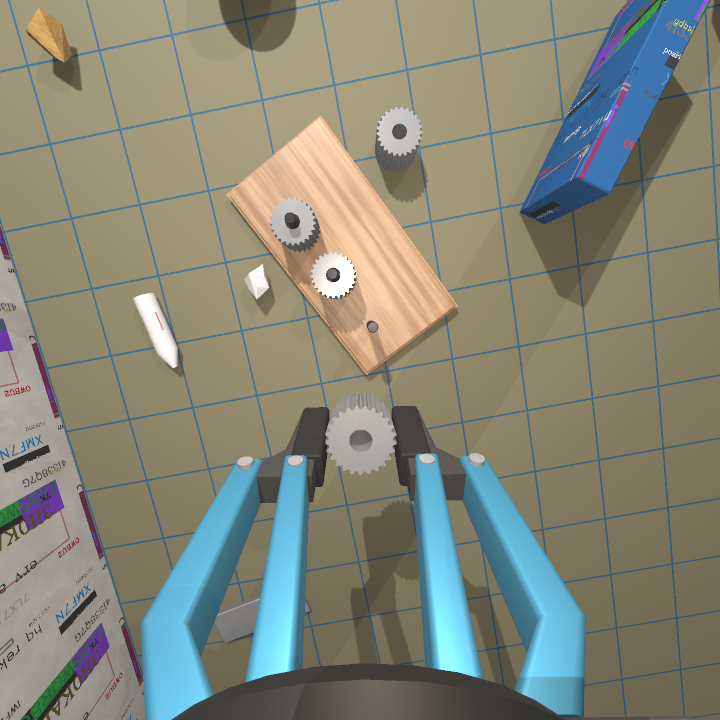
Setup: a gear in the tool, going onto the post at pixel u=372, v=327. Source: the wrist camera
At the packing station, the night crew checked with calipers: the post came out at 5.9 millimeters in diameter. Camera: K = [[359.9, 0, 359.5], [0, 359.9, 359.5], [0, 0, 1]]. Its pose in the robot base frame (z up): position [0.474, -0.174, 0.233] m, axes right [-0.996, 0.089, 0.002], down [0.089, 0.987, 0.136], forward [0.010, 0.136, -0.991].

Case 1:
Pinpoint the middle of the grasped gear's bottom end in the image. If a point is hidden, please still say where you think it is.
(360, 421)
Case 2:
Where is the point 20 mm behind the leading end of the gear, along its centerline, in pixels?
(360, 437)
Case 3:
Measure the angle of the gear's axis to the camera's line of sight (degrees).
17°
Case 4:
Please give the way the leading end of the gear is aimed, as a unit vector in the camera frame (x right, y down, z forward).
[0.00, -0.12, 0.99]
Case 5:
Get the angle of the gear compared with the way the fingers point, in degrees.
14°
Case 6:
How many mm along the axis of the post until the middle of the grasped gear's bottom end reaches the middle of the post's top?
Can't tell exactly from nearly end-on: probably 43 to 64 mm. A side view would help.
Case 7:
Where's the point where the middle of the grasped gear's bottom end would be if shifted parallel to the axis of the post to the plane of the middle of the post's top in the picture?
(360, 392)
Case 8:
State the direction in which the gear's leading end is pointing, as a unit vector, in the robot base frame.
[0.00, 0.02, -1.00]
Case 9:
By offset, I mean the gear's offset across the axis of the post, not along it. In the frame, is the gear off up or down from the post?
down
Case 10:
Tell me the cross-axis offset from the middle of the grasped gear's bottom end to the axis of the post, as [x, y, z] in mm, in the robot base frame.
[-10.0, -35.3, 0.0]
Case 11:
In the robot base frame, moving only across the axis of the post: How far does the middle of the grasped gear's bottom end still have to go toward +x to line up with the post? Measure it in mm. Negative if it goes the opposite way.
-10
